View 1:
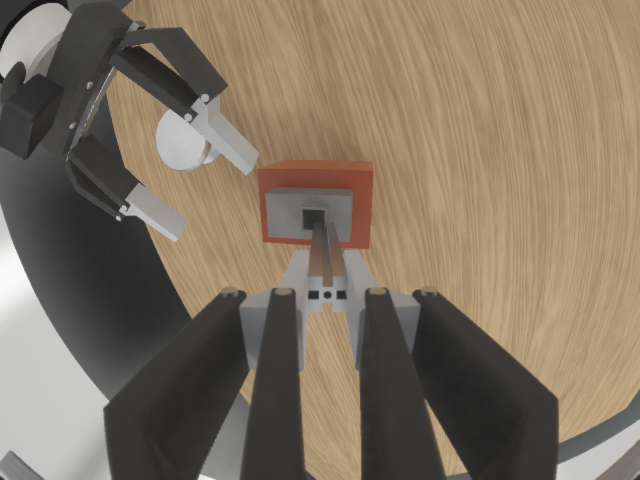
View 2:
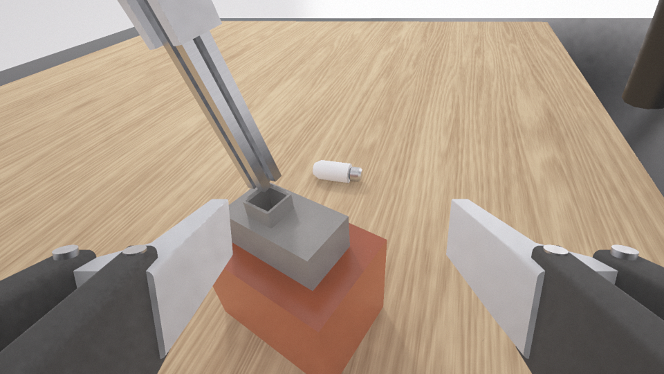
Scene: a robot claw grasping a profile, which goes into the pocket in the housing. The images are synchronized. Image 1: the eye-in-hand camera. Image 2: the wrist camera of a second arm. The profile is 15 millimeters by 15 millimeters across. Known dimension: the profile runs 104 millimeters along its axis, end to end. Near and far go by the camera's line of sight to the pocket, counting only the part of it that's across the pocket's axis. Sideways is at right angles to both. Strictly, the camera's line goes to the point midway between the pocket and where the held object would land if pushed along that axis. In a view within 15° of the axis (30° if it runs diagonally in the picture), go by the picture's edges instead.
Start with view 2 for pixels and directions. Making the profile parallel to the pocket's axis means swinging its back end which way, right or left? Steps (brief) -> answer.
Tip at [264, 181]
50 mm back along its center line: [223, 105]
If it were straight, that would be at [244, 101]
The difference has a component of 22.1 px left
At about 2.08 px/mm, that's 22.1 / 2.08 = 10.6 mm
Its back end leans asin(10.6 / 50) = 12° that way, so its tip points right
So: Right
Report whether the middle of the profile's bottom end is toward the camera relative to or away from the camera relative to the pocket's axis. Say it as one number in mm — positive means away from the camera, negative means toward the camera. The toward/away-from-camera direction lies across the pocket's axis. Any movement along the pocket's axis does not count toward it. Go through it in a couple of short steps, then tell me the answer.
View 2: tip at [264, 181], pocket at [267, 197]
View 1: tip at [323, 231], pocket at [313, 220]
Let g be the gap along the axis, d the offset away from view 2's camera, and s the offset to the right in view 2
s ≈ 0.9 mm
In view 2 it looks 9.3 mm out along the axis: 0.78 g + 0.62 d = 9.3
In view 1 it looks 11.1 mm across the axis (right is positive): 1.0 d - 0.09 s = 11.1
Solving: g = 3.0 mm, d = 11.2 mm
So: +11.2
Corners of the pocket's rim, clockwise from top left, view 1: [302, 209], [323, 210], [323, 230], [303, 229]
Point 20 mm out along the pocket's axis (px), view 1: [307, 229]
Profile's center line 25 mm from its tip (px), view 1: [324, 240]
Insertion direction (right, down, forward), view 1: [0.18, -0.38, 0.91]
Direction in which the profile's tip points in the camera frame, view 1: [0.00, -0.26, 0.97]
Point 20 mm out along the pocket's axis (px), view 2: [259, 168]
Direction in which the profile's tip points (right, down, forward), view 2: [0.29, 0.74, 0.60]
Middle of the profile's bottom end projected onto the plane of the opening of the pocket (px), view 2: [265, 185]
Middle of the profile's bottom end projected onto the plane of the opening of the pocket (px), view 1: [324, 230]
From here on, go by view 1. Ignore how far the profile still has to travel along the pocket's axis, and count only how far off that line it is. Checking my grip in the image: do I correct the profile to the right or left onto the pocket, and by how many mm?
Left, 10.9 mm
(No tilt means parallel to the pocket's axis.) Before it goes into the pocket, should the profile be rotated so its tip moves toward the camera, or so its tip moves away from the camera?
It should be rotated so its tip moves toward the camera.
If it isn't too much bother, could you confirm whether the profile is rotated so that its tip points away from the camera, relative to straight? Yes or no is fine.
Yes
